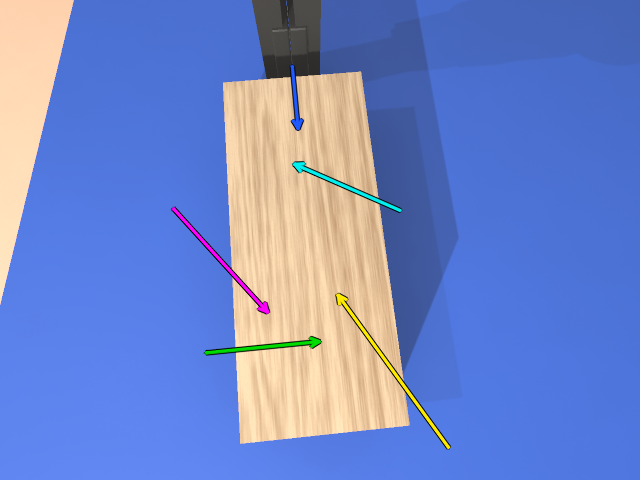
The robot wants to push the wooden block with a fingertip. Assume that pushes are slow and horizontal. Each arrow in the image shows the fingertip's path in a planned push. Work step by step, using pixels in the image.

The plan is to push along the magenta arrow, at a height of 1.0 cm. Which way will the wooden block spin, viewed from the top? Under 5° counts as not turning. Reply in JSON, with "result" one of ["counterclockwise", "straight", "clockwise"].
Center of mass: (308, 248)
Path: (173, 208) to (267, 311)
Looking along the push, its line passes 3.0 cm right of the center of mass.
Pushing on the right turns it counterclockwise.
Answer: {"result": "counterclockwise"}
